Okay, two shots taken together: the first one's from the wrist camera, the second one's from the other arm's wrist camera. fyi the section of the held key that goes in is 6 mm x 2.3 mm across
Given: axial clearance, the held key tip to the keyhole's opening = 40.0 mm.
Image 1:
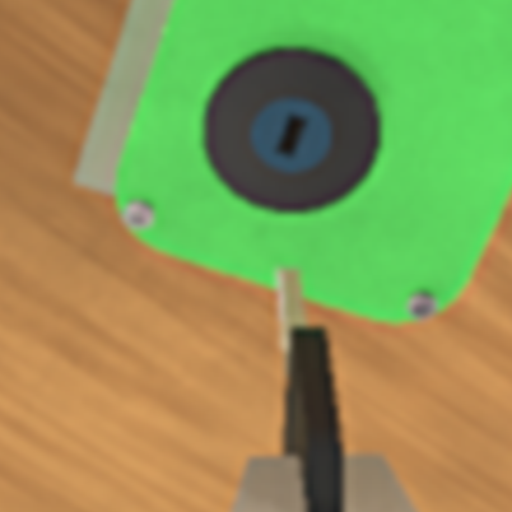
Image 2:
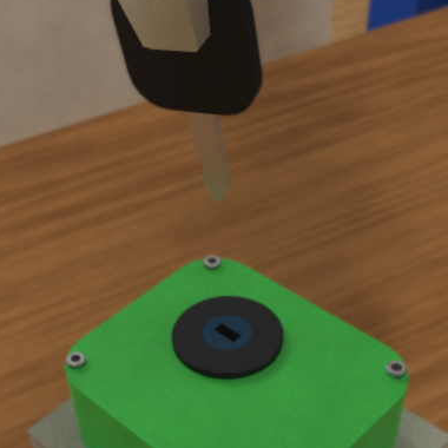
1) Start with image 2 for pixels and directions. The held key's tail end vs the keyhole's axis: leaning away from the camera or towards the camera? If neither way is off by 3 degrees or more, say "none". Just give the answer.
none

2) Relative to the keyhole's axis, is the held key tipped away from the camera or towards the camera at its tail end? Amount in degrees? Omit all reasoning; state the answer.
2 degrees towards

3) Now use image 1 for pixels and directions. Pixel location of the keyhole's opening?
[291, 135]

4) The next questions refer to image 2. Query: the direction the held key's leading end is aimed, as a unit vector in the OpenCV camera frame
[0.21, 0.65, 0.73]

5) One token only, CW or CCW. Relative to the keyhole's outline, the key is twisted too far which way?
CCW

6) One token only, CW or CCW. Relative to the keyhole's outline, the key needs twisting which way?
CW

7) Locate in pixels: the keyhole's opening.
[227, 332]

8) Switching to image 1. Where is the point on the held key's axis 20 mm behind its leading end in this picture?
[299, 381]

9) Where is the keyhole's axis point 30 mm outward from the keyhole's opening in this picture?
[286, 229]

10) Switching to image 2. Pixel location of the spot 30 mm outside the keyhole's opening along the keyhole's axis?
[224, 235]

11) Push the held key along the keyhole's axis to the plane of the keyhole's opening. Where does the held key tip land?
[223, 332]

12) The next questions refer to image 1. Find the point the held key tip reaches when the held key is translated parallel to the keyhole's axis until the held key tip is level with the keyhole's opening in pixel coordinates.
[293, 140]

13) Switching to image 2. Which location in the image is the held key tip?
[219, 197]

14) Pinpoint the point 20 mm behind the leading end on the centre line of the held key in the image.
[201, 115]

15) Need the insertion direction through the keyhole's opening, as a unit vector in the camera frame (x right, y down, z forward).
[0.07, 0.69, 0.72]

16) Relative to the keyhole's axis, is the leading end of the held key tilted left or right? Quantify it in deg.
8 degrees right

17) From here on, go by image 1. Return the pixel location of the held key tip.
[287, 274]

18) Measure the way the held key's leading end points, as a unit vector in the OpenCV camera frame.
[0.00, -0.41, 0.91]
